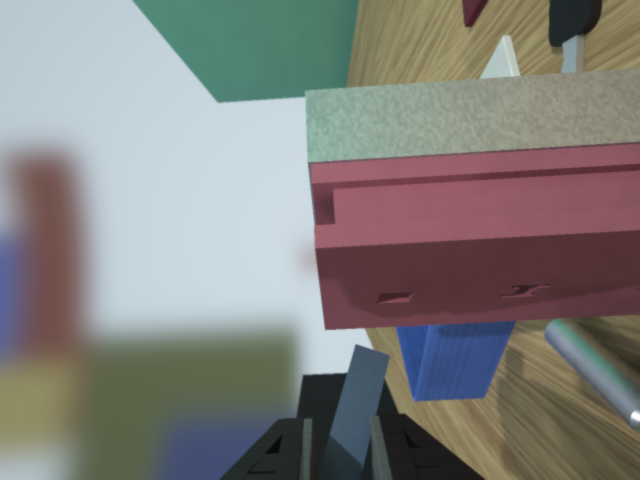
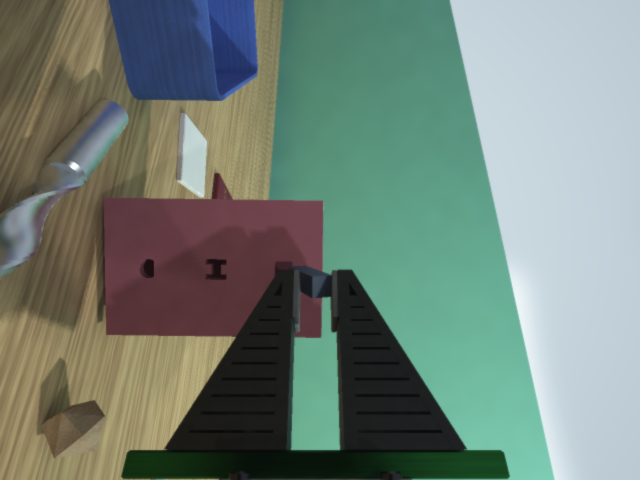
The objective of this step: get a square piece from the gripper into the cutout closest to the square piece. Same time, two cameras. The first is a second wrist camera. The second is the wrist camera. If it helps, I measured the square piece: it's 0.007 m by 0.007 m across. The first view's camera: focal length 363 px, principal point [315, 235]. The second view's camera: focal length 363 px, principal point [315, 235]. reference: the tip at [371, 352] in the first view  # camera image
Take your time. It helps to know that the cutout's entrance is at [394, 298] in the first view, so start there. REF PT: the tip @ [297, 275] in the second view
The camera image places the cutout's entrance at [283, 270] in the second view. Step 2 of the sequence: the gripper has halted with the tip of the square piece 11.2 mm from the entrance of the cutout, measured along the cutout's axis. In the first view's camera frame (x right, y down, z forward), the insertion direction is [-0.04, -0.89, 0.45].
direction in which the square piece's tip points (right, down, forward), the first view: [0.32, -0.86, 0.40]
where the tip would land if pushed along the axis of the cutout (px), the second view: [298, 270]
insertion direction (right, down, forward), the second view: [0.00, -0.05, 1.00]
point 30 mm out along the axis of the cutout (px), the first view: [417, 457]
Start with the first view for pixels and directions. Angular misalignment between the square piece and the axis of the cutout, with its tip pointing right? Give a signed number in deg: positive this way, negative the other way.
21.0
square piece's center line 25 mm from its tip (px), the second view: [321, 286]
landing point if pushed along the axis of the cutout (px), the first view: [365, 299]
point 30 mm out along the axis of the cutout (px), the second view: [275, 283]
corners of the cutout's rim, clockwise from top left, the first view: [379, 293], [415, 291], [408, 301], [376, 303]
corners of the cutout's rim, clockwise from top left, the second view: [274, 261], [292, 261], [292, 279], [274, 279]
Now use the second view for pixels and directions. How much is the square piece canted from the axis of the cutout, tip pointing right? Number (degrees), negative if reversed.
-21.1
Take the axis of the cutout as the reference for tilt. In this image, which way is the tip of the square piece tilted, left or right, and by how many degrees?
Left, 21.1 degrees
